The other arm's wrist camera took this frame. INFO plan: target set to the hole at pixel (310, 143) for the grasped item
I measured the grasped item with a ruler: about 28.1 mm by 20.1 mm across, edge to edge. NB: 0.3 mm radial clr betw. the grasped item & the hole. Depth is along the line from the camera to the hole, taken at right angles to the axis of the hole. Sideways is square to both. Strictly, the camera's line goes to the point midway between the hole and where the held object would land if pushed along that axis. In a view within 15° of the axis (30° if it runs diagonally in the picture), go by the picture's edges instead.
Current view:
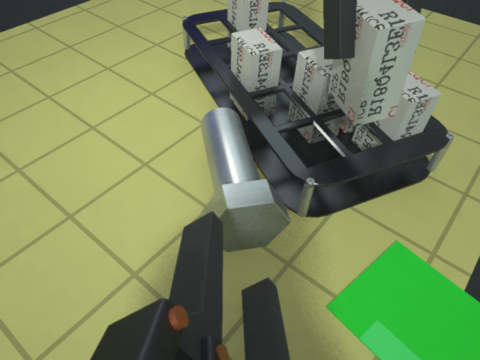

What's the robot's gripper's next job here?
Swing the grasped item's upper end 5° right and 4° to the far side, pivoting on its tip. Roll it 7° counterclockwise, as seen from its upper end. Move the grasped item 18.0 mm left and 11.7 mm to the near side. Then guide it straight in.
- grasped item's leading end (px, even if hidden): (359, 104)
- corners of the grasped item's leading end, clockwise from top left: (330, 94), (363, 85), (391, 116), (355, 126)
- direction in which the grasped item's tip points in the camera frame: [0.08, 0.64, 0.76]
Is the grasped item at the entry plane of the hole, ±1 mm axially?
no
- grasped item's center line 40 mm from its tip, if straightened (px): (386, 24)
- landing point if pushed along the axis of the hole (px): (348, 137)
